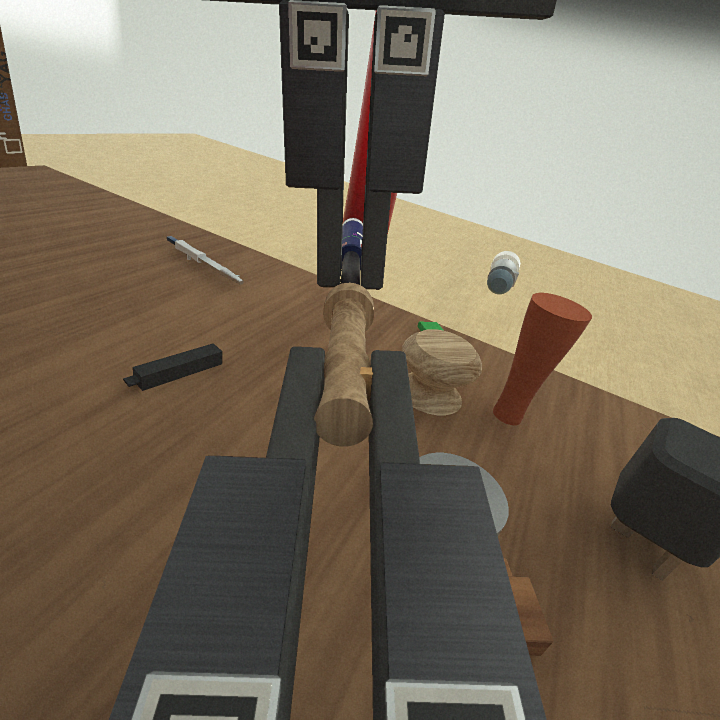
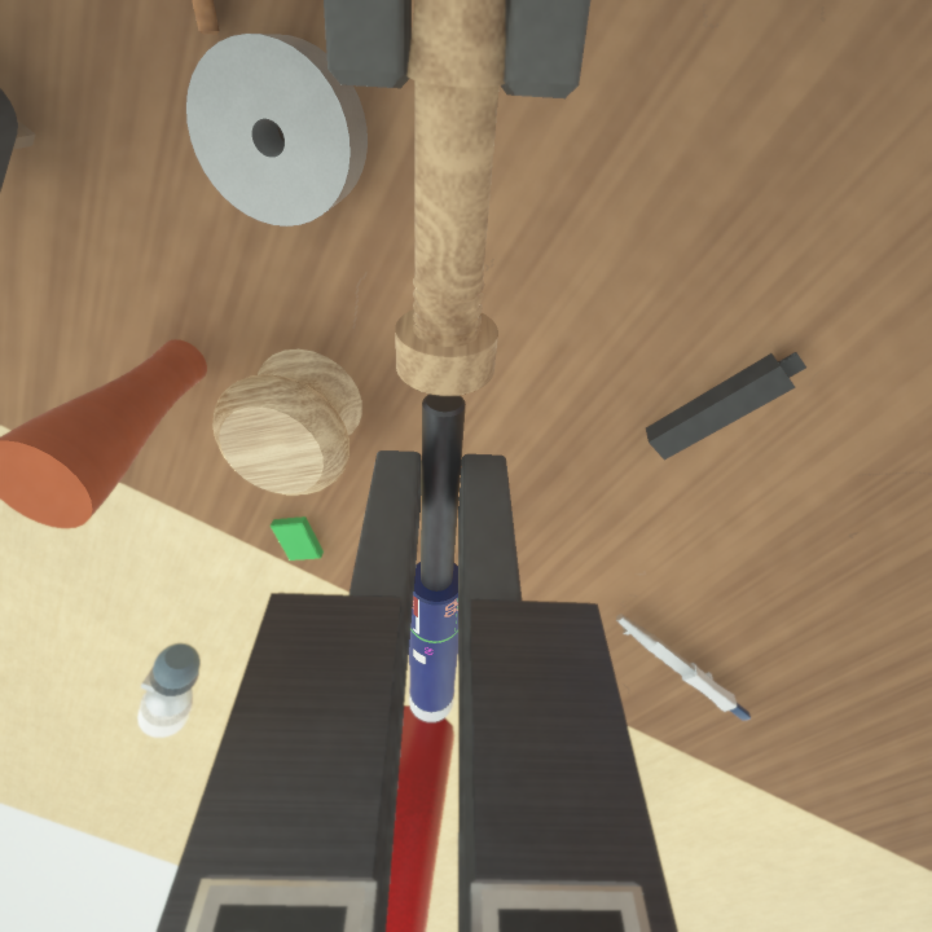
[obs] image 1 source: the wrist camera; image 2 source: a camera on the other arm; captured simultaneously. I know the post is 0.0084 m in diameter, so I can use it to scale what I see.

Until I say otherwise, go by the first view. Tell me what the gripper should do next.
It's lined up and straight, so push it straight on.
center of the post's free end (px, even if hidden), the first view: (349, 298)
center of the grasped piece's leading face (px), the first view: (349, 305)
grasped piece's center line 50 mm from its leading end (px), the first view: (345, 373)
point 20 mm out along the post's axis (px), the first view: (348, 319)
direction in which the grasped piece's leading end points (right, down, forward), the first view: [0.00, -0.45, 0.89]
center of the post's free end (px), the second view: (444, 400)
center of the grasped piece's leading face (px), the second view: (445, 367)
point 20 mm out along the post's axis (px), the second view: (448, 305)
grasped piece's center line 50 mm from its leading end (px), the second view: (459, 29)
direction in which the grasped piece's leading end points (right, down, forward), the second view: [-0.05, 0.74, 0.67]
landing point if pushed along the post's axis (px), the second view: (444, 400)
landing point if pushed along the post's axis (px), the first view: (349, 298)
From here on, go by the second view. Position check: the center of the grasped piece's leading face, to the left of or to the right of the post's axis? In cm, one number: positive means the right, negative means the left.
0.00
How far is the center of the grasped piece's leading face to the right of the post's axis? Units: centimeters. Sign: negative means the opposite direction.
0.00
